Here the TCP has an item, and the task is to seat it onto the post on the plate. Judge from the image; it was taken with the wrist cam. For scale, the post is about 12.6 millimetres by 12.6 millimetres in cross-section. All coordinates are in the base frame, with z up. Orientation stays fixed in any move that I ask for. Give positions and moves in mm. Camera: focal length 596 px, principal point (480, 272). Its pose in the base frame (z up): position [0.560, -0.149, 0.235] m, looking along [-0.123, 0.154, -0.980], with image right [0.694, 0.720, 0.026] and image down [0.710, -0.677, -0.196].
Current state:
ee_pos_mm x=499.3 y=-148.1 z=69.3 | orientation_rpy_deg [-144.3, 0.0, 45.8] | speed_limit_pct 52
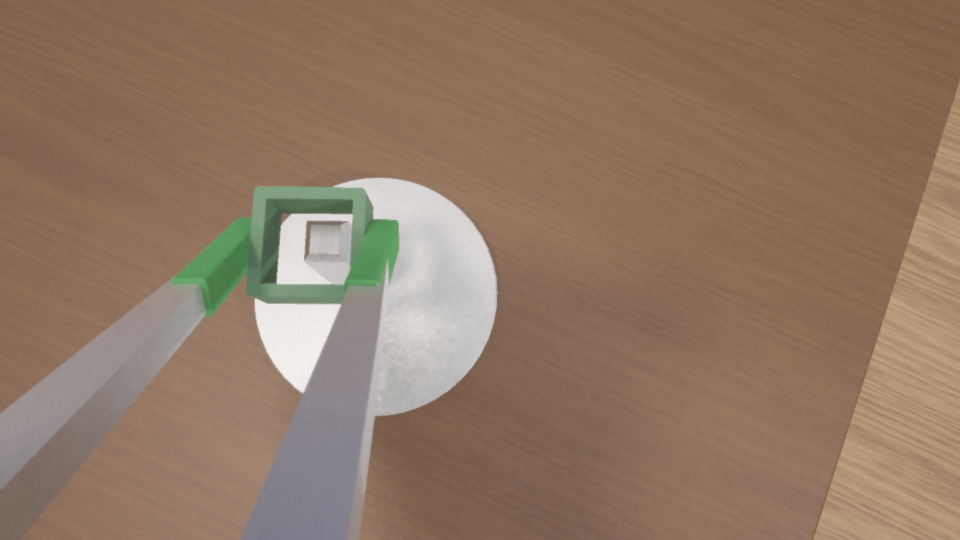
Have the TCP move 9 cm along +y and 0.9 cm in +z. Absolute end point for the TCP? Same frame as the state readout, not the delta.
x=499.3 y=-58.1 z=78.3
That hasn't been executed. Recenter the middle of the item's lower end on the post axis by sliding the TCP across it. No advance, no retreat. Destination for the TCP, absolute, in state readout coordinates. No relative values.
x=496.2 y=-144.4 z=69.3
